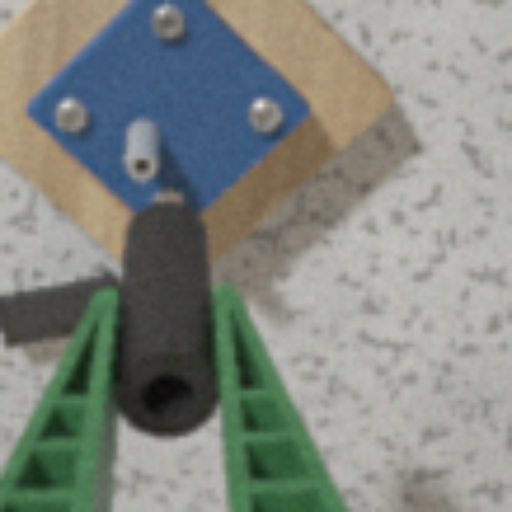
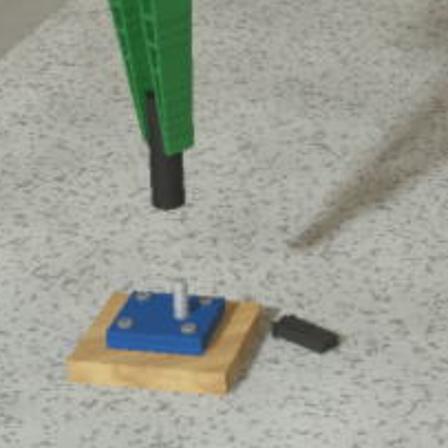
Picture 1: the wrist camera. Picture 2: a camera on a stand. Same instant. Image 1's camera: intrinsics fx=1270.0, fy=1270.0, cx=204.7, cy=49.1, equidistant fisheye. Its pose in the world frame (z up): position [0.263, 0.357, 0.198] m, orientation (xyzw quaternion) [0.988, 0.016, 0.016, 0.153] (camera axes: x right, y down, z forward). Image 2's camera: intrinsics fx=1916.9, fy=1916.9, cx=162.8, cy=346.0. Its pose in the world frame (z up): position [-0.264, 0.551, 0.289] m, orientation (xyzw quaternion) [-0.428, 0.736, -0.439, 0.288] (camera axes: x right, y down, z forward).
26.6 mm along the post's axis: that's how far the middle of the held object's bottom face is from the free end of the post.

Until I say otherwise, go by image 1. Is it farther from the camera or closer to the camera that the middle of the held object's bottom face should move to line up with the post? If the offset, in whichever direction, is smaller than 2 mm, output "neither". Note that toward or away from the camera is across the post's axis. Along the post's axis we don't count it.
neither

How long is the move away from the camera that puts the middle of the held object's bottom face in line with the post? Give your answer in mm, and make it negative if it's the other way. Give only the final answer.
1.0

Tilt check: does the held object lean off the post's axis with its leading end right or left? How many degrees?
0 degrees

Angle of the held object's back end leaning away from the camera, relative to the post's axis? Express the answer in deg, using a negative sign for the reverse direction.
0

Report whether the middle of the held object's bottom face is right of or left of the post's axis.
right
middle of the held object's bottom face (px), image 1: (166, 238)
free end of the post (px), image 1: (142, 167)
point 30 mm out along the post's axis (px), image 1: (137, 255)
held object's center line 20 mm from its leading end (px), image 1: (166, 311)
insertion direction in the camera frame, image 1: [-0.03, -0.30, 0.95]
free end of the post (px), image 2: (179, 279)
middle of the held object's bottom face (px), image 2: (168, 204)
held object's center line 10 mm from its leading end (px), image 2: (167, 176)
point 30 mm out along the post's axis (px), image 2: (175, 197)
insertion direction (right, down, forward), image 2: [0.05, 0.89, 0.45]
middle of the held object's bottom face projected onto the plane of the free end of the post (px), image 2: (172, 276)
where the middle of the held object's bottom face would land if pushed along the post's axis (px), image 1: (166, 162)

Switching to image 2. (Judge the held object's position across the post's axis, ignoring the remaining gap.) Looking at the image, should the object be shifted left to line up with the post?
No

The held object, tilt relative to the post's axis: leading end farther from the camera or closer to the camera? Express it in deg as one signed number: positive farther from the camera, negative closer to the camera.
0
